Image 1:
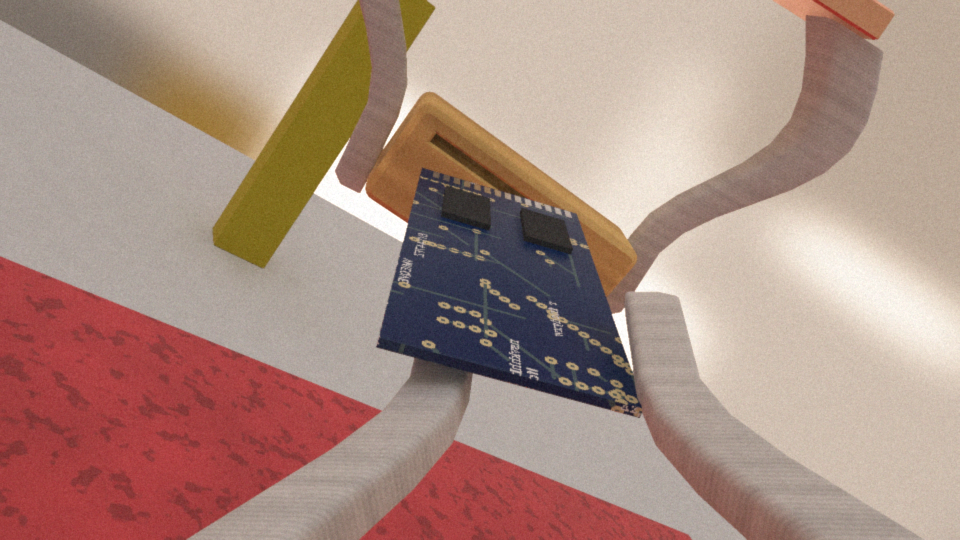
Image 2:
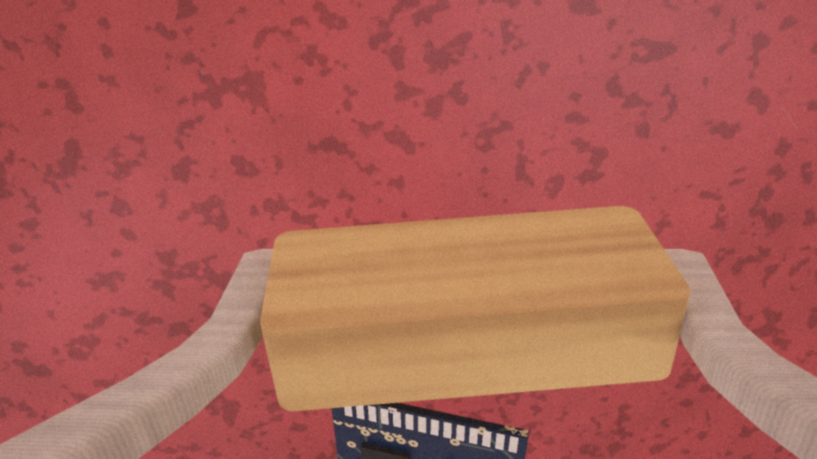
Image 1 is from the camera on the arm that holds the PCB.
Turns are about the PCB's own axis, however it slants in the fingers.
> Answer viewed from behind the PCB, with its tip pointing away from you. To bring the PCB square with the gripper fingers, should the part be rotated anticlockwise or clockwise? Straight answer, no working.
Anticlockwise
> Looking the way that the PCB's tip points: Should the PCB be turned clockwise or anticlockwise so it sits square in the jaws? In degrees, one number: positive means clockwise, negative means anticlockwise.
-20
